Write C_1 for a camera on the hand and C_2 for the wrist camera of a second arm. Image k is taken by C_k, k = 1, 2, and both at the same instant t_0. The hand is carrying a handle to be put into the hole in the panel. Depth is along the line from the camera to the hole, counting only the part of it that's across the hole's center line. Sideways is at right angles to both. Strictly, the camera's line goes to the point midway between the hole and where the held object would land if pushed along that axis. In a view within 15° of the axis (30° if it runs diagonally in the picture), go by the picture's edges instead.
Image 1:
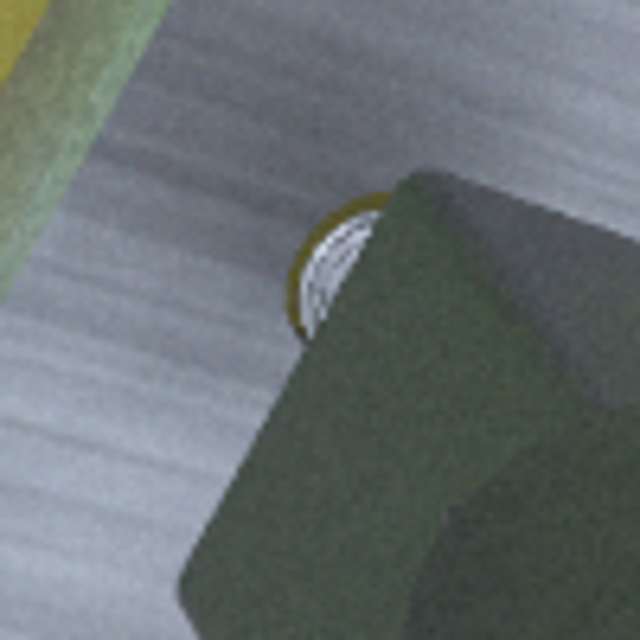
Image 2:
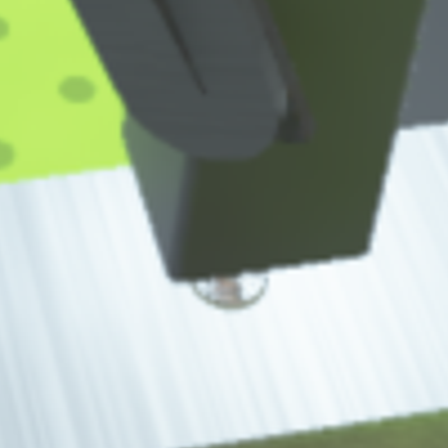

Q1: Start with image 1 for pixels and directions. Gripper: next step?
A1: It's lined up and straight, so guide it straight in.
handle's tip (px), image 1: [373, 278]
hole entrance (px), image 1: [373, 275]
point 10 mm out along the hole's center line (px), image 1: [448, 379]
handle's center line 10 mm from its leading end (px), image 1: [446, 383]
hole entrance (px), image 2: [227, 277]
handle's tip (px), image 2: [227, 276]
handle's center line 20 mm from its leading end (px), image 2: [247, 160]
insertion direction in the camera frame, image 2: [-0.02, 0.69, 0.73]
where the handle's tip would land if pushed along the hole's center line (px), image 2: [226, 277]
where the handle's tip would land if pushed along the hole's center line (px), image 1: [372, 276]

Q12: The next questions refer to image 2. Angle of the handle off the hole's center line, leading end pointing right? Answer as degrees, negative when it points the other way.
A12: 1
